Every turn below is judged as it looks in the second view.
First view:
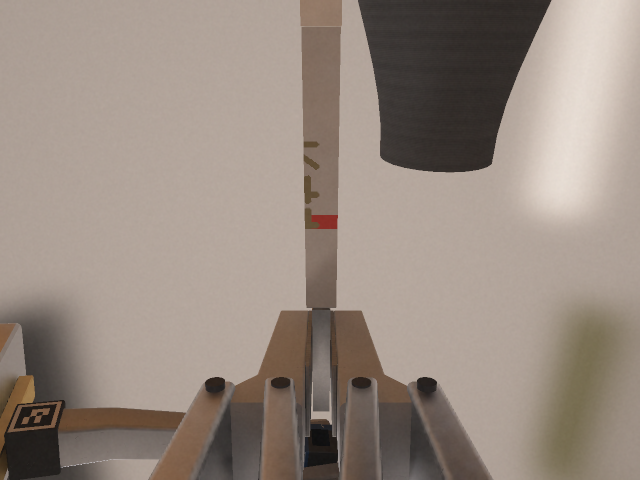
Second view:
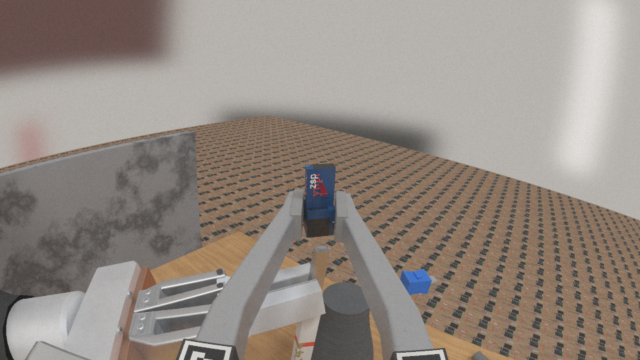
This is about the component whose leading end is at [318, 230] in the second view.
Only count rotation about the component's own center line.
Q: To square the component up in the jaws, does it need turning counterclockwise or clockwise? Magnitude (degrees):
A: 13° clockwise
